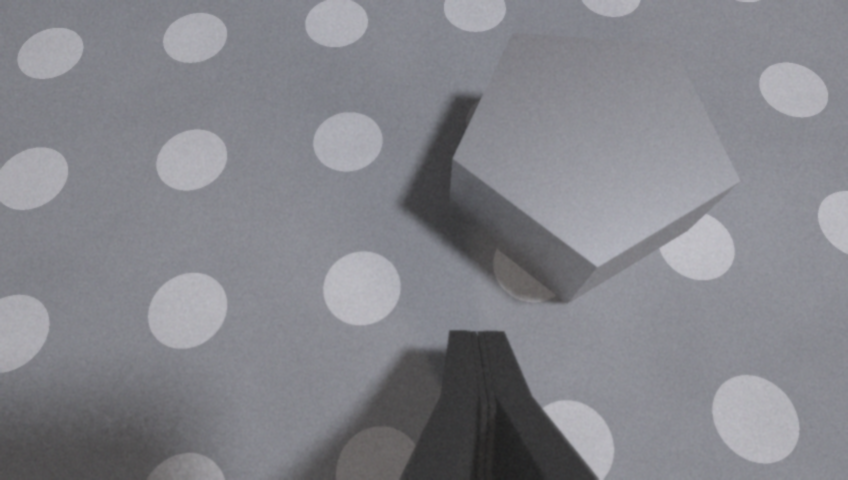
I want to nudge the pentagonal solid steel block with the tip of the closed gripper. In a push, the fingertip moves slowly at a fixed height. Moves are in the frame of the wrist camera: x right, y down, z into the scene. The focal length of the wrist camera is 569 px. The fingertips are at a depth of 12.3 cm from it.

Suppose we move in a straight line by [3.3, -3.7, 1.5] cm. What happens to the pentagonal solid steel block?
It slides, and turns counterclockwise by about 25° (seen from above).

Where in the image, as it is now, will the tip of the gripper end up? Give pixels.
[605, 210]
